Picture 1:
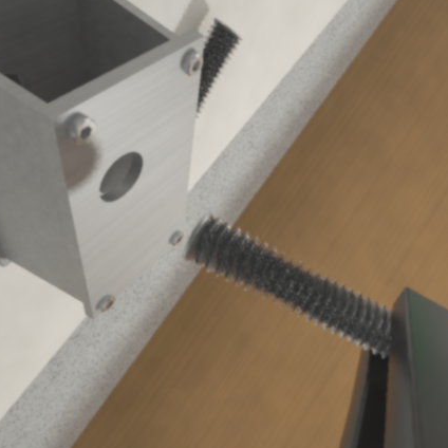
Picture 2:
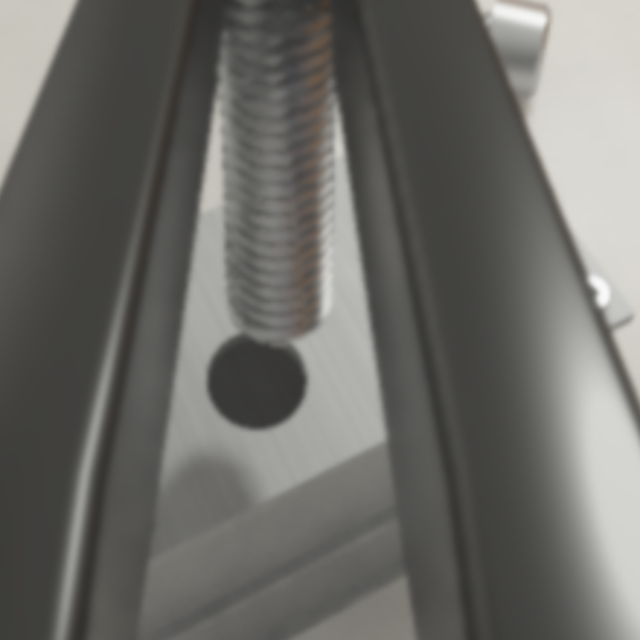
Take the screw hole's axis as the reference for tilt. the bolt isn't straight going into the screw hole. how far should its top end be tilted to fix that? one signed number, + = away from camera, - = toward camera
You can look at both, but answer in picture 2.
-8°
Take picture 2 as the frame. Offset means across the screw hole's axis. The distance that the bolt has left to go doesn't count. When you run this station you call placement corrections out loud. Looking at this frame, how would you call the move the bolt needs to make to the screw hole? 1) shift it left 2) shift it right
1
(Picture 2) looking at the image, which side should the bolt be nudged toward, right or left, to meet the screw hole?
left
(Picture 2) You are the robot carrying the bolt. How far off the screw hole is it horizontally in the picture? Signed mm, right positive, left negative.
+2.7 mm
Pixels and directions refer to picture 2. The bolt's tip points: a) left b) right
b
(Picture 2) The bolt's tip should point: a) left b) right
a
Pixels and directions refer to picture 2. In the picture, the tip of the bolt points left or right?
right
